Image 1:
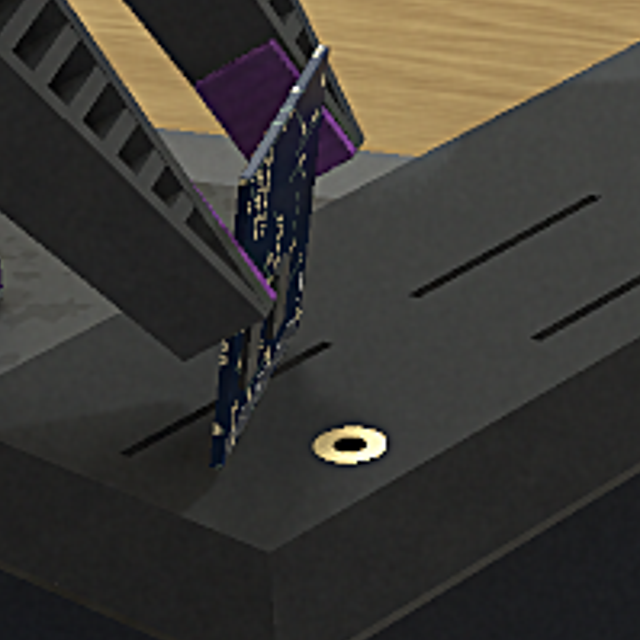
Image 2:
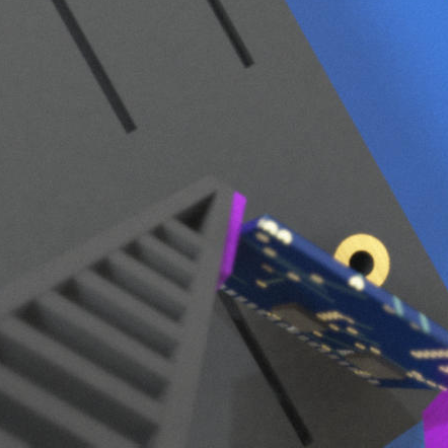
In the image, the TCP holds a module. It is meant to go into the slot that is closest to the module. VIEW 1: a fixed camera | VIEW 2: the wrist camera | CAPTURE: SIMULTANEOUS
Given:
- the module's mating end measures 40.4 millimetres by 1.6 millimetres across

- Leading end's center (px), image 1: [255, 395]
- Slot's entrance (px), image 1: [228, 397]
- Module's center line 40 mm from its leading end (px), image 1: [282, 139]
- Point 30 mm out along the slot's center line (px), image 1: [213, 201]
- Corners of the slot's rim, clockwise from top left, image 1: [118, 452], [323, 341], [333, 344], [129, 457]
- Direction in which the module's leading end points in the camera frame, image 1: [-0.07, 0.87, 0.48]
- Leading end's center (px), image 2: [279, 320]
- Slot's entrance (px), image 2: [248, 336]
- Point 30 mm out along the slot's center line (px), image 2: [292, 360]
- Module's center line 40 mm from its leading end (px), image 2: [383, 307]
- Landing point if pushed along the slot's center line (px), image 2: [276, 319]
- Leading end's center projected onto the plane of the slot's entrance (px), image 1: [256, 409]

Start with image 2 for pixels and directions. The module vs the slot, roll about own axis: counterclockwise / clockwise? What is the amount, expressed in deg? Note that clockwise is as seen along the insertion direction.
Counterclockwise, 28°

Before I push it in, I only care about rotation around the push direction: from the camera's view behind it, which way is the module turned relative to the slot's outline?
Counterclockwise

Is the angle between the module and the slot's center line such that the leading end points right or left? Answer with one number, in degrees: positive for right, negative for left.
-6

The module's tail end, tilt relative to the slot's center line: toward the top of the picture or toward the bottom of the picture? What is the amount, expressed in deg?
Up, 7°

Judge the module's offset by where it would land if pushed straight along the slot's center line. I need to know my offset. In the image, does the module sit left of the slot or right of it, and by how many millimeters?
Right of it, 5 mm

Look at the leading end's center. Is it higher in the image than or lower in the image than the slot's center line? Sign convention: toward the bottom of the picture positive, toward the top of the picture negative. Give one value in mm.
-3

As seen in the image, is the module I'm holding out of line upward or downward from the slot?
upward
